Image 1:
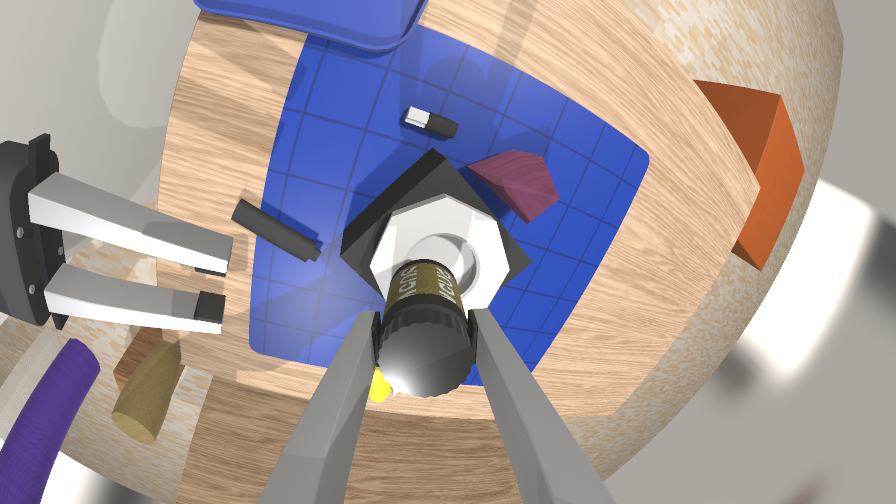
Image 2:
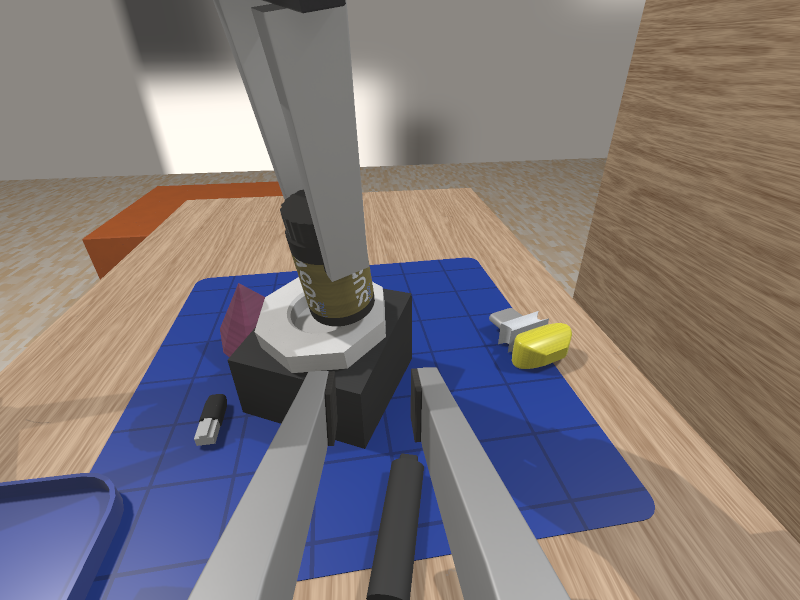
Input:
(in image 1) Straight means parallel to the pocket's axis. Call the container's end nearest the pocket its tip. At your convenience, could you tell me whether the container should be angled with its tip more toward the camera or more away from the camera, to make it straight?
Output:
Toward
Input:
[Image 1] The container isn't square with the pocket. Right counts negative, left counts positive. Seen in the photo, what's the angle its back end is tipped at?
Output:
2°
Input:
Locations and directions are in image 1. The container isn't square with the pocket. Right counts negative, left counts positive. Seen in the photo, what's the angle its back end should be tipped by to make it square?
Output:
-2°
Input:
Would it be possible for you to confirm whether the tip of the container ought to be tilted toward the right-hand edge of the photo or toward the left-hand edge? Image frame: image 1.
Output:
It ought to be tilted toward the left-hand edge.
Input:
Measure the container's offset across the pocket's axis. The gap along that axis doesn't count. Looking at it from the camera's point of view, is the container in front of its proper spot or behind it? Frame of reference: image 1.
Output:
behind
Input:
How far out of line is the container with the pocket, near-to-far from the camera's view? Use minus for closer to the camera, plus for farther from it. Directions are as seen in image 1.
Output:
+7.9 mm
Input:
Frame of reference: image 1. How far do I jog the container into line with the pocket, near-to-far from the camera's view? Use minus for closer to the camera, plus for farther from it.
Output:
-7.9 mm
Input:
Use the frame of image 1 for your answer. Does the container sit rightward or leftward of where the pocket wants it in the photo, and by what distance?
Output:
Leftward, 13.6 mm
